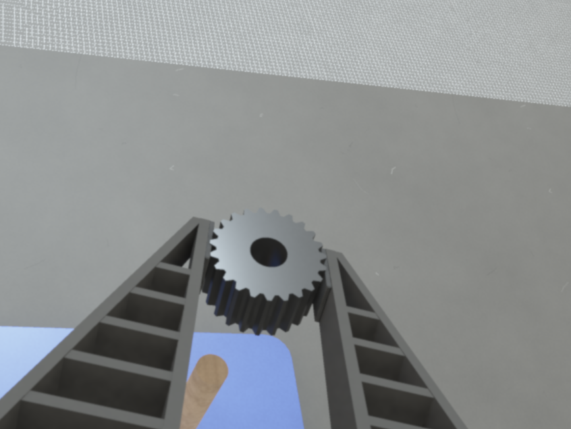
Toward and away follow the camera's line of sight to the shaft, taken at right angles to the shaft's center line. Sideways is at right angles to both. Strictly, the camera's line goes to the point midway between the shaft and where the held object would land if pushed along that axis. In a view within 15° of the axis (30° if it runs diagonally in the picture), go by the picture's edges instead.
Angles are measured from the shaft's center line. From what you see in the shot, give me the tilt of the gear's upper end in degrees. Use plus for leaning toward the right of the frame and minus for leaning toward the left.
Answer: -7.2°
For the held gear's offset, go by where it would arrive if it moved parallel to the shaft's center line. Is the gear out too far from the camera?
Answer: Yes
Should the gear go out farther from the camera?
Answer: No
